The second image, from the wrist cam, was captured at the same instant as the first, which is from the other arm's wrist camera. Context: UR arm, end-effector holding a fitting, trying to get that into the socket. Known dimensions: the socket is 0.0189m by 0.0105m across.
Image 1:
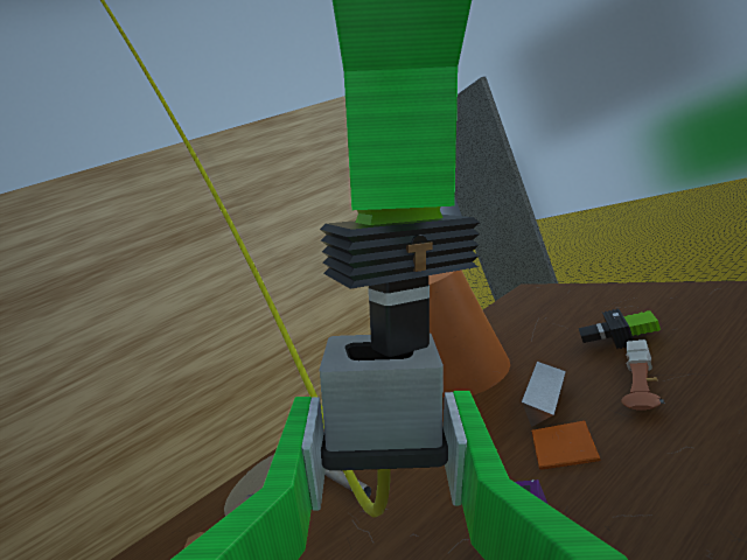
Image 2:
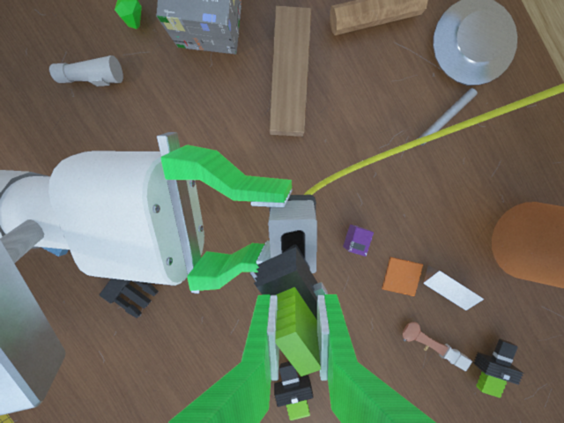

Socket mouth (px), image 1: (380, 350)
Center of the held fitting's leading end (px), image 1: (402, 346)
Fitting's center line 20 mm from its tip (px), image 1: (400, 279)
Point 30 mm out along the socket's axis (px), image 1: (376, 245)
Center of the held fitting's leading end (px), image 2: (296, 258)
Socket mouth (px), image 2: (293, 247)
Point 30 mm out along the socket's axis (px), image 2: (293, 287)
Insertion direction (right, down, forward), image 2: [0.03, -0.43, 0.90]
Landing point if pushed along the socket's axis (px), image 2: (296, 258)
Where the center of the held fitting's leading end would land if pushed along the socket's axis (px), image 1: (402, 347)
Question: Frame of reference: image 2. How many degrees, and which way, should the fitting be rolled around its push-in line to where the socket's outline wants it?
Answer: 27° clockwise.
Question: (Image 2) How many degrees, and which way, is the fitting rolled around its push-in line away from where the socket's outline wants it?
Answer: 27° counterclockwise.
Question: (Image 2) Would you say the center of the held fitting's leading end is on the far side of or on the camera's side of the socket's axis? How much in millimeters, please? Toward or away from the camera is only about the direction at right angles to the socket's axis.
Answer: 6.4 mm to the far side
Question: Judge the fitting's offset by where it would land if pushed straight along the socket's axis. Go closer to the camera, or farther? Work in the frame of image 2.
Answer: Closer.
